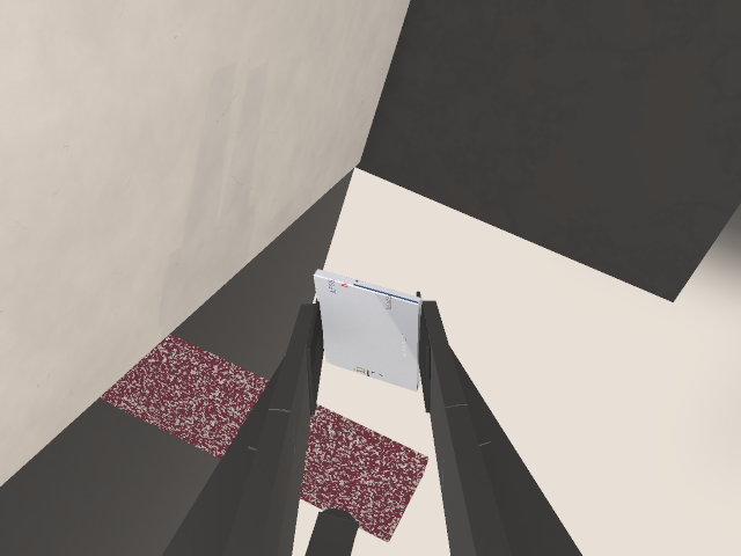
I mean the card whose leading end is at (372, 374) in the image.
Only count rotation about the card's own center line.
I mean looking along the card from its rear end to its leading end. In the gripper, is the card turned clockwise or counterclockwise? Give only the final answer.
Clockwise
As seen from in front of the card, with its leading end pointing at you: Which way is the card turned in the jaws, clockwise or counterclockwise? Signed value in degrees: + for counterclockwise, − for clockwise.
23
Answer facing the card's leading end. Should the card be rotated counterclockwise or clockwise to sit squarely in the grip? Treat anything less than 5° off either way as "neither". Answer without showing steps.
Clockwise
